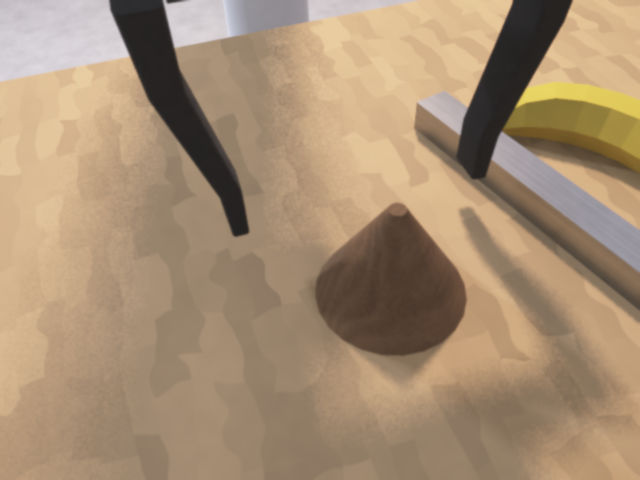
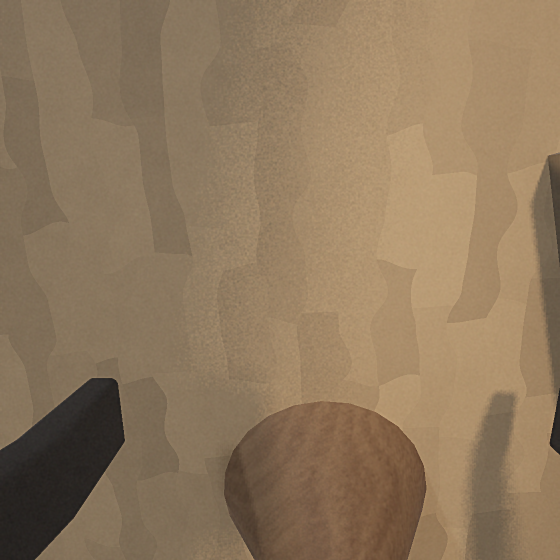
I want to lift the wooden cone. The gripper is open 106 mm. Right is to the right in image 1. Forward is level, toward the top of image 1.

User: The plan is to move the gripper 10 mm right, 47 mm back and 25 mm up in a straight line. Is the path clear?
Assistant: Yes.
